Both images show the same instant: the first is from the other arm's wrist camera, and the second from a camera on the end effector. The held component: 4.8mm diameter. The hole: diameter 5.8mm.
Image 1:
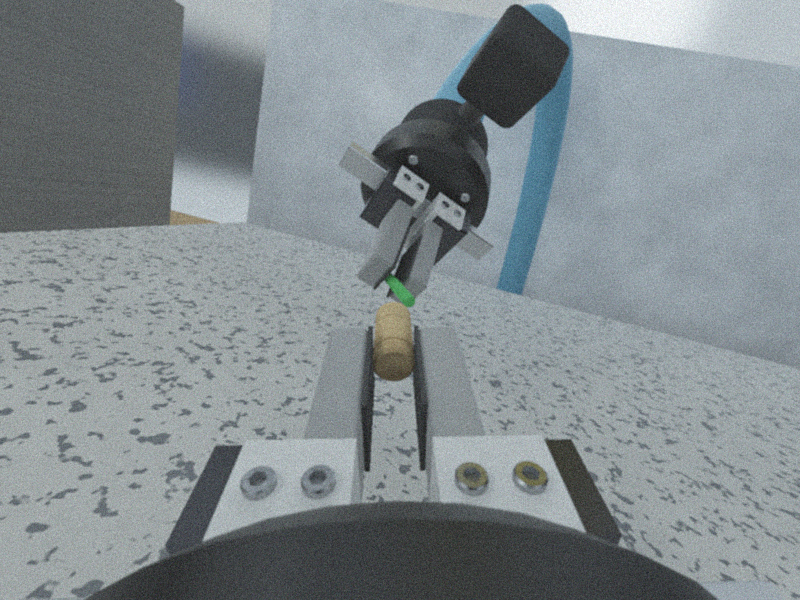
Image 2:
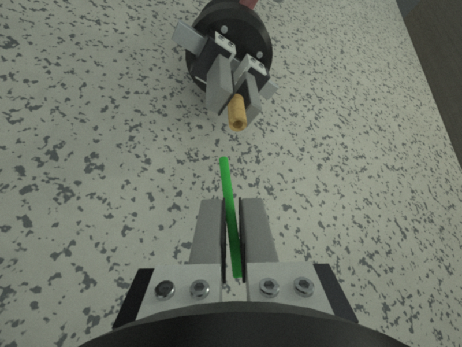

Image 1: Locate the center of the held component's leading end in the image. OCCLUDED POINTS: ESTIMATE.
(409, 302)
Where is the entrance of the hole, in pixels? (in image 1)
(393, 316)
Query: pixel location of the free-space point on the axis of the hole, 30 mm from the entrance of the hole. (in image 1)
(392, 278)
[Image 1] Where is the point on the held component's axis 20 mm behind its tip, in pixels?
(397, 288)
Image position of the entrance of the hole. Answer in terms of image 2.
(237, 124)
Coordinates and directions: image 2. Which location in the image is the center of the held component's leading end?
(223, 158)
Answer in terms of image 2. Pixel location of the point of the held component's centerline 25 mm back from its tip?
(229, 203)
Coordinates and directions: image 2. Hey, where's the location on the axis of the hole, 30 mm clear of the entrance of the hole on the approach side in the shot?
(242, 161)
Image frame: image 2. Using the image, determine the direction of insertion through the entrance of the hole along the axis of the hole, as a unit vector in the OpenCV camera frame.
[-0.05, -0.76, 0.65]
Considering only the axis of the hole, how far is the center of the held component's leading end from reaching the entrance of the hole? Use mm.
24.3 mm
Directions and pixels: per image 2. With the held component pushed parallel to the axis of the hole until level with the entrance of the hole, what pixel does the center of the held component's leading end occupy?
(222, 128)
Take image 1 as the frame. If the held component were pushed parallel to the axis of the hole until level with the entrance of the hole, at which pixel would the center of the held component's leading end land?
(413, 336)
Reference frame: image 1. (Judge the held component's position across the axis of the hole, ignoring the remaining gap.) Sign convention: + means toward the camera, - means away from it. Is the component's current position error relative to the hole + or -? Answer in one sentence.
The error is -.
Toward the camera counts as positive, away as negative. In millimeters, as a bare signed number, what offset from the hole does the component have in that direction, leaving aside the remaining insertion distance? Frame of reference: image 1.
-7.7
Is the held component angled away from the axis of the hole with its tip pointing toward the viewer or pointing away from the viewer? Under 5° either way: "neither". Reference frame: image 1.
toward
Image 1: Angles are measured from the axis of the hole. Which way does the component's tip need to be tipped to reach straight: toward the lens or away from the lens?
Away from the lens, by 9°.
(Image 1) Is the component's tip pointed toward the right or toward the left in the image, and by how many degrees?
Toward the right, 12°
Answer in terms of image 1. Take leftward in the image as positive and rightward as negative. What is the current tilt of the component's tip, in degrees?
-12°
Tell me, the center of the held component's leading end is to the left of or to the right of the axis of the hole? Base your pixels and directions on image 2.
left
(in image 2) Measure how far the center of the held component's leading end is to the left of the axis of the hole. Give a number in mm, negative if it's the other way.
+9.5
